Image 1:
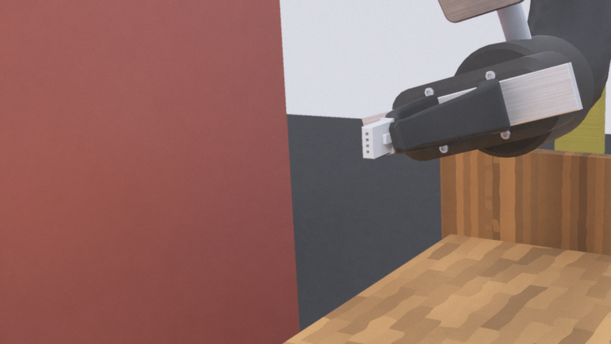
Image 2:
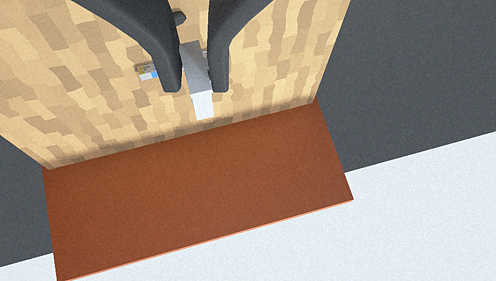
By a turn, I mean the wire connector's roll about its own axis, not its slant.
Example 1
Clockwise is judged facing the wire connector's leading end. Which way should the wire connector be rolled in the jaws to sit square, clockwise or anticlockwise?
anticlockwise

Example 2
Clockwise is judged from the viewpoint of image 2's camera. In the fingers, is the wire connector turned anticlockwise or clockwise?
anticlockwise
